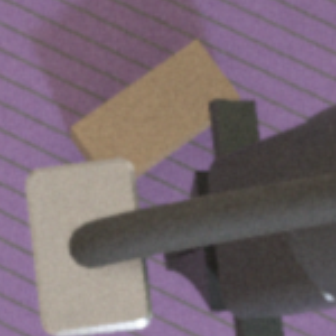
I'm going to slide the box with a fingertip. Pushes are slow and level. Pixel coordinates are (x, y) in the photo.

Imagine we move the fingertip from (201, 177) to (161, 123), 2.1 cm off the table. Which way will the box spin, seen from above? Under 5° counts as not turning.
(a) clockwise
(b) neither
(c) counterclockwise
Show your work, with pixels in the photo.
In the photo, it goes mostly up.
The center of mass is at (153, 118). Projected to the push's height, it's at (155, 114).
The push's line passes through the center of mass.
Pushing up, through the center of mass, slides it with almost no turn.
Answer: b
